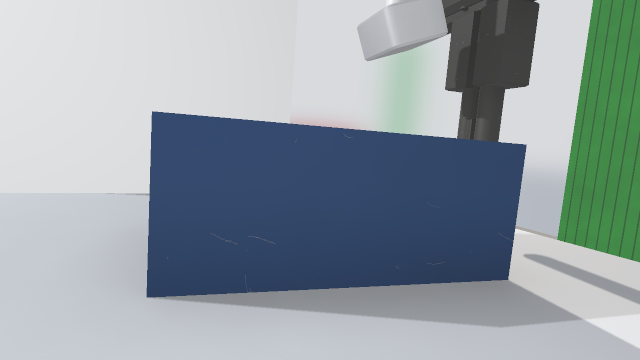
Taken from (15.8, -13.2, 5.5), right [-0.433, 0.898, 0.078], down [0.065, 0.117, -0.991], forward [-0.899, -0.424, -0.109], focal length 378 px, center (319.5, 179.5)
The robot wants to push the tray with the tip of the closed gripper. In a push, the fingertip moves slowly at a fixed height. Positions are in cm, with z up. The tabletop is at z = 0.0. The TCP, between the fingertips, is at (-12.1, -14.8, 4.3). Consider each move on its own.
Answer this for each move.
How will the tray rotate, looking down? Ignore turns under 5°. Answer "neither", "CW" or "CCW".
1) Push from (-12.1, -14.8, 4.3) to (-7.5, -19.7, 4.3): CCW
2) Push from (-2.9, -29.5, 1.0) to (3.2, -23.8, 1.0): CCW
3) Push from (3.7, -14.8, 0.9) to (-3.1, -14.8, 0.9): CCW
